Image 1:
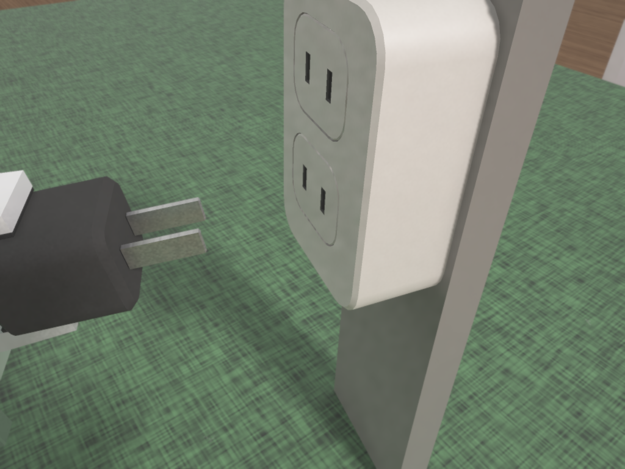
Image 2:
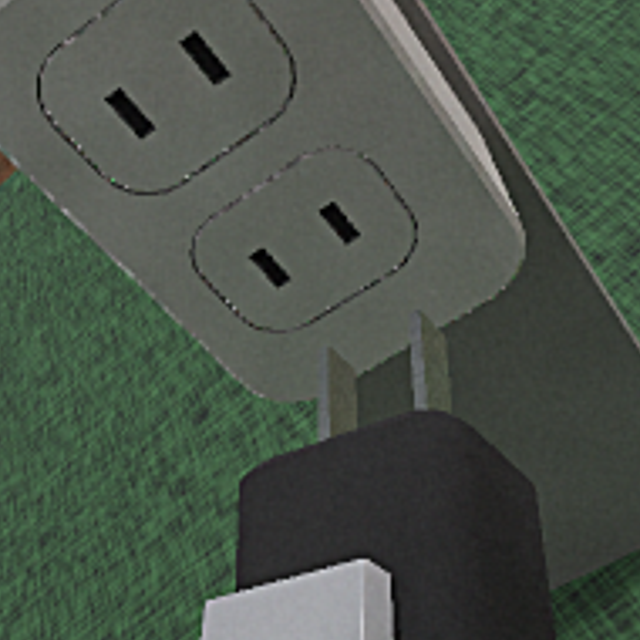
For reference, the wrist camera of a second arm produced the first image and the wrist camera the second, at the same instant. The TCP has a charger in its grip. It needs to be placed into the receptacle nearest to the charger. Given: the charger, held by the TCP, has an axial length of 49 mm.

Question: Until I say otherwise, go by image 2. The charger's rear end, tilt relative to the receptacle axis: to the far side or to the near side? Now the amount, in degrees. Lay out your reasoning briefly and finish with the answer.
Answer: If it were straight, the charger would be seen about 40° from end-on
It's seen about 55° from end-on
Its rear end leans 55 - 40 = 15° to the far side, so its tip points to the near side
So: 15 degrees to the far side

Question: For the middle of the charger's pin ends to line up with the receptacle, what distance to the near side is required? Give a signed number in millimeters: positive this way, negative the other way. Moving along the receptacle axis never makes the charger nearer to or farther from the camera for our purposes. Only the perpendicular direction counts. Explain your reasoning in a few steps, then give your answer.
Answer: Image 2: tip at x=380, y=340, receptacle at x=304, y=246
Image 1: tip at x=203, y=223, receptacle at x=313, y=188
Let g be the gap along the axis, d the offset away from image 2's camera, and s the offset to the right in image 2
s ≈ 7.4 mm
In image 2 it looks 12.7 mm out along the axis: 0.56 g + 0.83 d - 0.03 s = 12.7
In image 1 it looks 27.6 mm out along the axis: 0.94 g + 0.3 d - 0.18 s = 27.6
Solving: g = 32.9 mm, d = -6.6 mm
So: -6.6

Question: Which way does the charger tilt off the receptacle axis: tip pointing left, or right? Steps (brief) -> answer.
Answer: Tip at x=380, y=340
30 mm back along its center line: x=392, y=570
If it were straight, that would be at x=425, y=526
The difference has a component of 40.1 px left
At about 9.69 px/mm, that's 40.1 / 9.69 = 4.1 mm
Its rear end leans asin(4.1 / 30) = 8° that way, so its tip points right
So: right

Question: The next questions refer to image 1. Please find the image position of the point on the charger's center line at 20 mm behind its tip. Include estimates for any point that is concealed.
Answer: x=120, y=241

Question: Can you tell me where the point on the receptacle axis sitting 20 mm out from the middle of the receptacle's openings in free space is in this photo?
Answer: x=244, y=203

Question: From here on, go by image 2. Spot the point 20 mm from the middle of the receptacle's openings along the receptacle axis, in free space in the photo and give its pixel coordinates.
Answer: x=319, y=328

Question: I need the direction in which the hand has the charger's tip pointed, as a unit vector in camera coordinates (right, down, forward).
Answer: [0.00, -0.84, 0.54]

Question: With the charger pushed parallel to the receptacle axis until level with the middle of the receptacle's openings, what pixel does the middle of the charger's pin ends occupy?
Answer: x=346, y=197

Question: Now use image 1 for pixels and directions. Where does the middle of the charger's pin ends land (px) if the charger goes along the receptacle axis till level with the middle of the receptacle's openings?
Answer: x=328, y=197

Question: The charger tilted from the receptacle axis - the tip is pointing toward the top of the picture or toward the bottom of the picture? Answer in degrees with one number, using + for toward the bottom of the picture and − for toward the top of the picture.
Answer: 0

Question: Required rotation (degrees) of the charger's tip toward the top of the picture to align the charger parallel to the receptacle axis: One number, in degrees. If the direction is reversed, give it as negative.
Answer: 0
